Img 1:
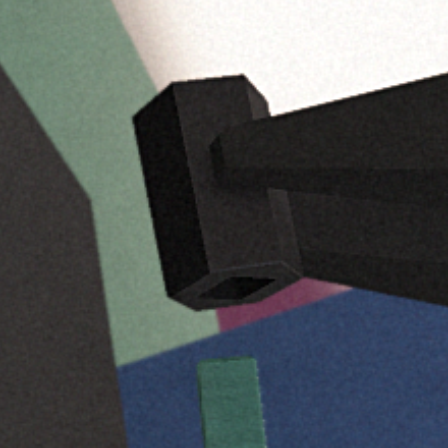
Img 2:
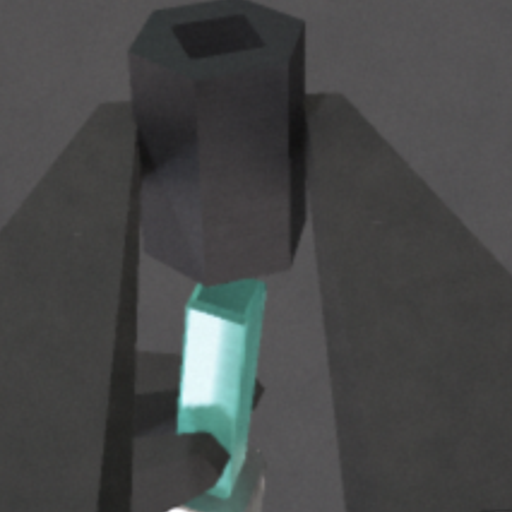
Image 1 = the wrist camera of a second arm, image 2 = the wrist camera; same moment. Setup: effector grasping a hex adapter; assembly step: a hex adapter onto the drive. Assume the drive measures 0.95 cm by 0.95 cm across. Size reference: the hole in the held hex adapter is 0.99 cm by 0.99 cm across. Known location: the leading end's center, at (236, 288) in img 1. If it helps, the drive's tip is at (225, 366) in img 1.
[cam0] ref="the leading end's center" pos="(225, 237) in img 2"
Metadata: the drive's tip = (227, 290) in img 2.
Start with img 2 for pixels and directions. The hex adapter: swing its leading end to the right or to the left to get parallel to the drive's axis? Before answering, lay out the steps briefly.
Leading end at (225, 237)
30 mm back along its center line: (217, 43)
If it were straight, that would be at (243, 61)
The difference has a component of 27.2 px to the left
At about 8.02 px/mm, that's 27.2 / 8.02 = 3.4 mm
Its rear end leans asin(3.4 / 30) = 7° that way, so its leading end points to the right
Final answer: Left

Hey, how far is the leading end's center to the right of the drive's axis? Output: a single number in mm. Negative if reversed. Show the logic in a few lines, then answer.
Leading end at (225, 237), drive at (227, 290)
Gap along the axis ≈ 13.2 mm
Pushed straight on, it lands at (219, 304)
Its miss has a component of 6.8 px to the left
Scale that way ≈ 6.94 px/mm
Offset = 6.8 / 6.94 = 1.0 mm
Final answer: -1.0

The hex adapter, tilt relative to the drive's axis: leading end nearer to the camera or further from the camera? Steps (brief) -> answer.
Leading end at (225, 237)
30 mm back along its center line: (217, 43)
If it were straight, that would be at (243, 61)
The difference has a component of 17.6 px further from the camera
At about 4.65 px/mm, that's 17.6 / 4.65 = 3.8 mm
Its rear end leans asin(3.8 / 30) = 7° that way, so its leading end points nearer to the camera
Final answer: Nearer

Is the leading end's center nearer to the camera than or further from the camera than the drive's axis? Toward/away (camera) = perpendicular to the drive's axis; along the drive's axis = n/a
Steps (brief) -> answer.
Img 2: leading end at (225, 237), drive at (227, 290)
Img 1: leading end at (236, 288), drive at (225, 366)
Let g be the gap along the axis, d the offset away from img 2's camera, and s the offset to the right in img 2
s ≈ -1.0 mm
In img 2 it looks 7.1 mm out along the axis: 0.7 g + 0.71 d = 7.1
In img 1 it looks 3.3 mm across the axis (right is positive): -0.95 d - 0.32 s = 3.3
Solving: g = 13.3 mm, d = -3.1 mm
Final answer: Nearer
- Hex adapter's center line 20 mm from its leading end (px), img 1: (213, 172)
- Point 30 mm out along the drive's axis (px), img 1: (206, 198)
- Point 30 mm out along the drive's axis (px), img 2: (244, 129)
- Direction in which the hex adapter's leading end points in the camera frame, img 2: [0.06, 0.86, 0.51]
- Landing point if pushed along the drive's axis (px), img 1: (245, 363)

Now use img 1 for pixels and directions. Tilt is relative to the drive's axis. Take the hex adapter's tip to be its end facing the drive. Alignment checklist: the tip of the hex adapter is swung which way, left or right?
right

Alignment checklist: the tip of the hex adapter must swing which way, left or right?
left
